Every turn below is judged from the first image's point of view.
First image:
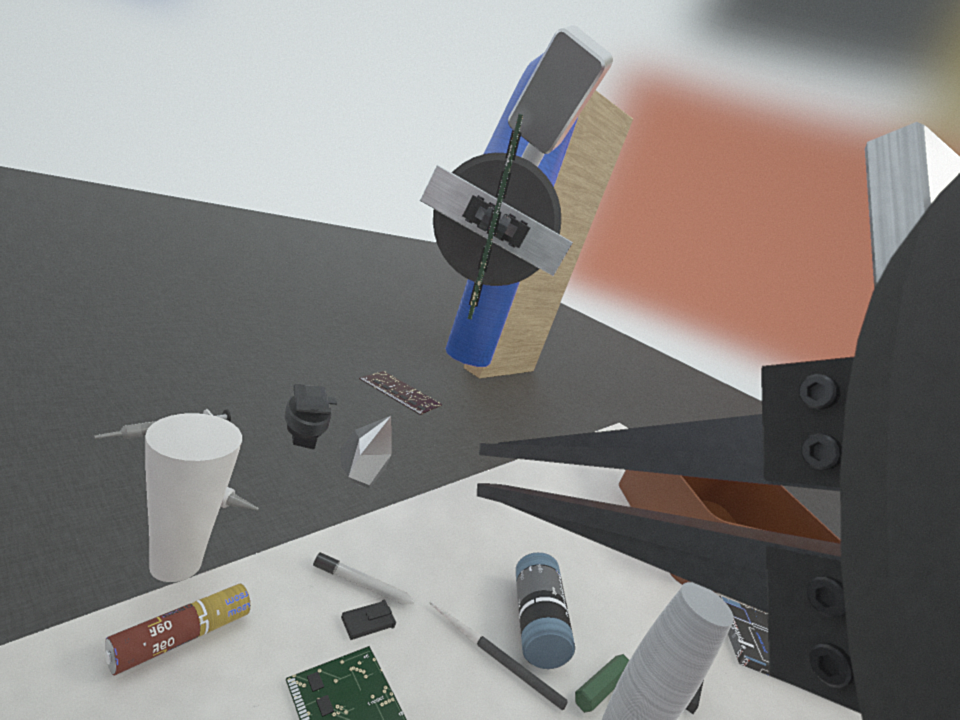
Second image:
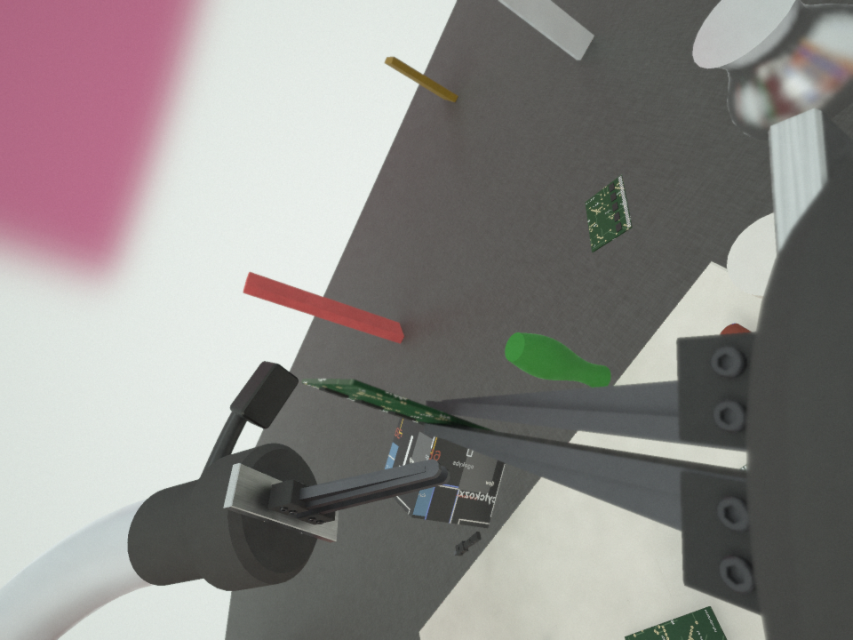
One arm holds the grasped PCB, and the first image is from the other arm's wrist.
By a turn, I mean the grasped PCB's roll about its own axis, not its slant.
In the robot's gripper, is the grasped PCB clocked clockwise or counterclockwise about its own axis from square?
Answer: Counterclockwise
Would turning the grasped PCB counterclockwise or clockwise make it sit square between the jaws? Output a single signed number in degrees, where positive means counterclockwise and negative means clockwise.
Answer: -14
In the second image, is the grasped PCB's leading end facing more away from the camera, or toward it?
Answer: Away
